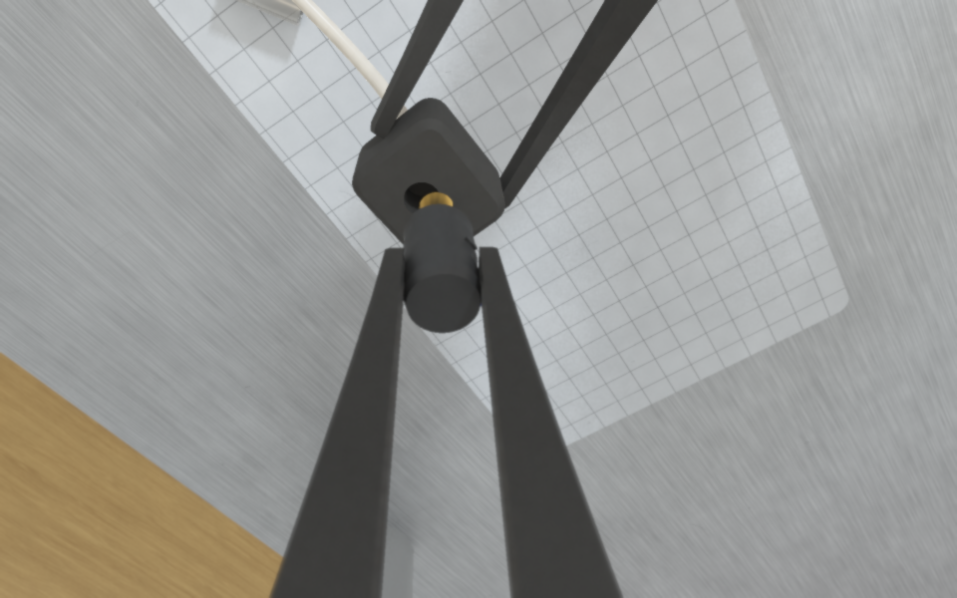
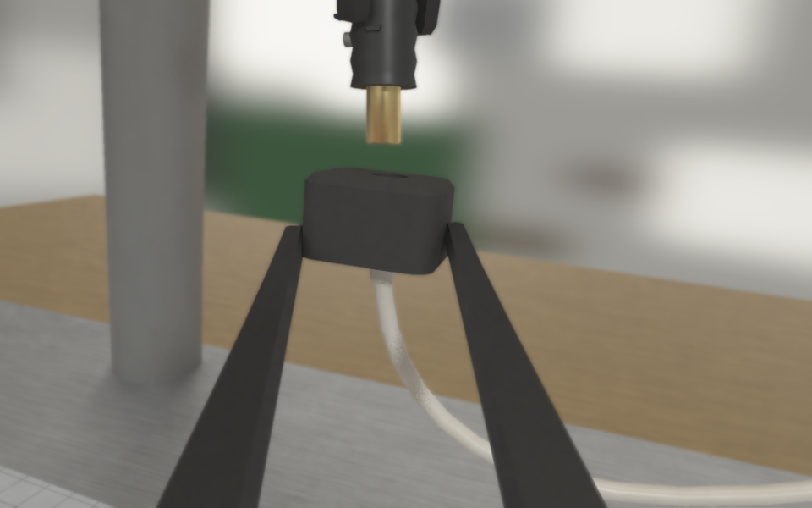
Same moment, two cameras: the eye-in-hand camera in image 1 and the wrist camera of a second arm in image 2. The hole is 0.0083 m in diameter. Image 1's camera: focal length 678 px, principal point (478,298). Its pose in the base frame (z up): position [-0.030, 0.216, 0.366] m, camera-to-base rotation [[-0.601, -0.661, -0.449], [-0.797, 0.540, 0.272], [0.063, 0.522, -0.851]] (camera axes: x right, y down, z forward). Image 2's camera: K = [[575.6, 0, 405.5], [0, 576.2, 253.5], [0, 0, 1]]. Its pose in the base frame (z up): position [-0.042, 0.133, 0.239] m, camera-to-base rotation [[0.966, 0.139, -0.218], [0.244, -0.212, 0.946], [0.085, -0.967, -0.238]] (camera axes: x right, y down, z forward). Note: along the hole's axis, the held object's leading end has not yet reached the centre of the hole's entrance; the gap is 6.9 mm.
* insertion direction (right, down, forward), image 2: [-0.09, 0.97, 0.23]
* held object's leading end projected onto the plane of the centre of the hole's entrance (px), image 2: (381,175)
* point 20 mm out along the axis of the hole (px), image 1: (420,240)
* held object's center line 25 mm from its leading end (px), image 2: (383,18)
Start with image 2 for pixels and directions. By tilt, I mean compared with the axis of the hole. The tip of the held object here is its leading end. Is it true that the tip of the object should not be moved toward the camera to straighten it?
Yes
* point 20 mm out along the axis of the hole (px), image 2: (397,80)
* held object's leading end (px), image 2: (383,143)
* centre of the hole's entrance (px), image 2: (389,175)
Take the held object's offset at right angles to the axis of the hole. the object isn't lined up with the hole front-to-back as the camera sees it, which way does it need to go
back, away from the camera
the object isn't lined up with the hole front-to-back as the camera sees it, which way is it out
forward, toward the camera
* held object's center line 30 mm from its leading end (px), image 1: (442,289)
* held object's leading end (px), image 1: (436,206)
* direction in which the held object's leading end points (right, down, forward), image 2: [-0.01, 0.98, 0.18]
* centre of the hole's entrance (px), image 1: (422,199)
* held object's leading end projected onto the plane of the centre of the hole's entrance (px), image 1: (436,194)
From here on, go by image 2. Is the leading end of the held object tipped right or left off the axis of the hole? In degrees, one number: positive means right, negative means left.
4.5
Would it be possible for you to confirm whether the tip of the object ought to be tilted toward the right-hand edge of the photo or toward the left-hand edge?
It ought to be tilted toward the left-hand edge.
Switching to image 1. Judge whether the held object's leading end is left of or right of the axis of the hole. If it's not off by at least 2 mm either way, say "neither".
right
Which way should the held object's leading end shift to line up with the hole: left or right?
left
